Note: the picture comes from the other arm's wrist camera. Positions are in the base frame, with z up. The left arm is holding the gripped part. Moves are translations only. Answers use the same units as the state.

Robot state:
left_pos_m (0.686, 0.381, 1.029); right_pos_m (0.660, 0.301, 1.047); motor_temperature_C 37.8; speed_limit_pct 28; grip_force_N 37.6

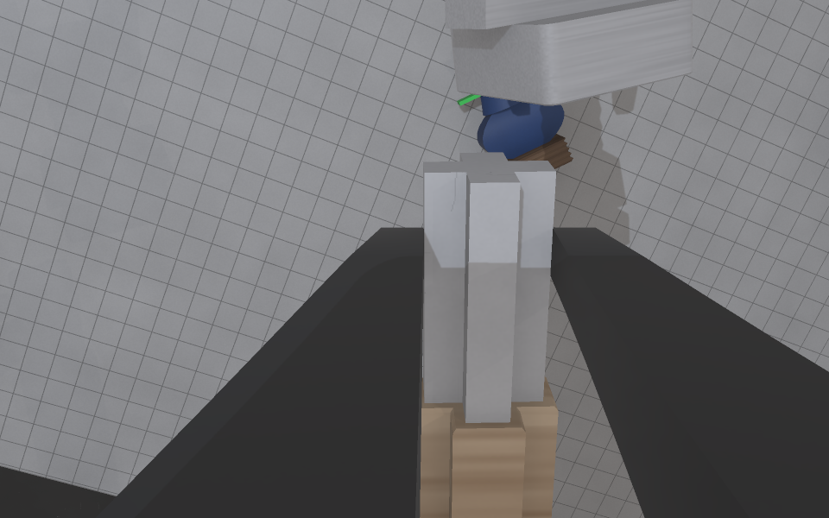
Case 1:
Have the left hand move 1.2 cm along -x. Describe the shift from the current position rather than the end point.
(-0.012, 0.000, 0.000)
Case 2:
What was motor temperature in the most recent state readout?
37.8 C
